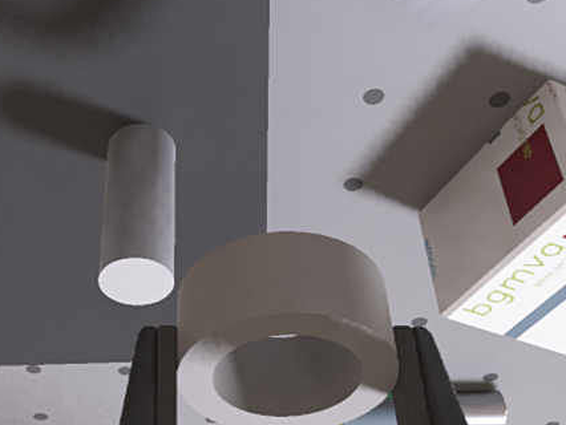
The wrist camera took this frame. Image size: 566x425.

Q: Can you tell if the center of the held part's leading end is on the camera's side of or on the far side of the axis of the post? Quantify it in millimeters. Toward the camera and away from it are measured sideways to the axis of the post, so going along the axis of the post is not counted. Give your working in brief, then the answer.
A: Leading end at (280, 297), post at (136, 282)
Gap along the axis ≈ 16.7 mm
Pushed straight on, it lands at (272, 199)
Its miss has a component of 80.7 px towards the camera
Scale that way ≈ 4.51 px/mm
Offset = 80.7 / 4.51 = 17.9 mm
=> 17.9 mm to the camera's side
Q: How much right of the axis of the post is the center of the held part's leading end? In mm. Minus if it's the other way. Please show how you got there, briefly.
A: Leading end at (280, 297), post at (136, 282)
Gap along the axis ≈ 16.7 mm
Pushed straight on, it lands at (272, 199)
Its miss has a component of 137.2 px right
Scale that way ≈ 6.97 px/mm
Offset = 137.2 / 6.97 = 19.7 mm
=> 19.7
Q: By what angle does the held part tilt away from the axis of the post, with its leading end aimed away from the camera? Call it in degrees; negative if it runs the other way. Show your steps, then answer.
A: If it were straight, the held part would be seen about 53° from end-on
It's seen about 53° from end-on
Its back end leans 53 - 53 = 0°
=> 0
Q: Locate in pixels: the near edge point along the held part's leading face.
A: (286, 229)
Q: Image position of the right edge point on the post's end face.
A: (174, 281)
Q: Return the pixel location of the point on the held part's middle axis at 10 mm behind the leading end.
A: (286, 364)
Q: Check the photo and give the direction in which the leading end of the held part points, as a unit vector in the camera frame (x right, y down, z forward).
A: [0.00, -0.74, 0.67]
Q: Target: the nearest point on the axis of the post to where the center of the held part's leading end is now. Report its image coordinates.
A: (132, 377)
